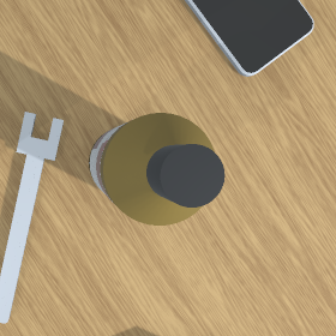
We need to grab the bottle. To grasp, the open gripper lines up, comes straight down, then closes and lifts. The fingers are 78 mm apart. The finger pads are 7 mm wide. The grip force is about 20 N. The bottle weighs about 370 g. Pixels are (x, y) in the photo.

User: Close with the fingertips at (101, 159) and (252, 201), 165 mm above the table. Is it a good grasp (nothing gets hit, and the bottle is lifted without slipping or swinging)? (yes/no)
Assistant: yes
